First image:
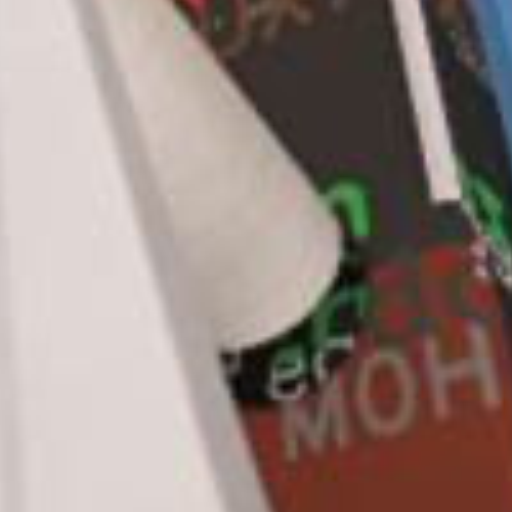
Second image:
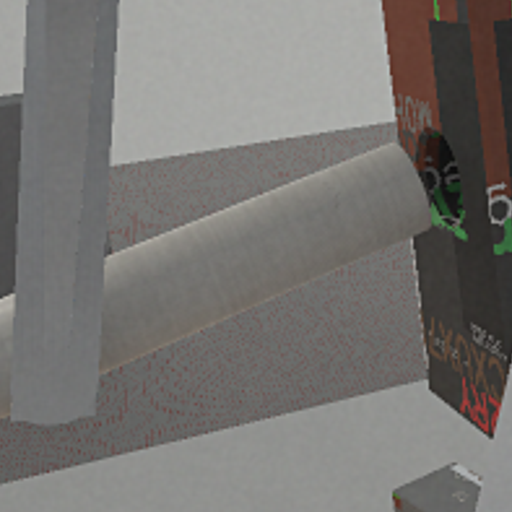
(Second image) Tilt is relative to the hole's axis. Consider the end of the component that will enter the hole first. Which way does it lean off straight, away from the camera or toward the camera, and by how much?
Toward the camera, 5°

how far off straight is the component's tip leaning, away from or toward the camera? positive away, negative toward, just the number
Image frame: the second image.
-5°

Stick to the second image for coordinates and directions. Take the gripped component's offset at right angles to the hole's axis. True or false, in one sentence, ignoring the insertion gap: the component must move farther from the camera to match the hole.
False, it must not move farther from the camera.

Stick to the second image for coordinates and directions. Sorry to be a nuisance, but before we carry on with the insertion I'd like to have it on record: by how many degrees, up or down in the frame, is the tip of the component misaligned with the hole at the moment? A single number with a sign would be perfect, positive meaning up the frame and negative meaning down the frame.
+10°

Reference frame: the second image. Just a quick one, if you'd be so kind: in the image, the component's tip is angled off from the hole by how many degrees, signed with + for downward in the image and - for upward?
-10°
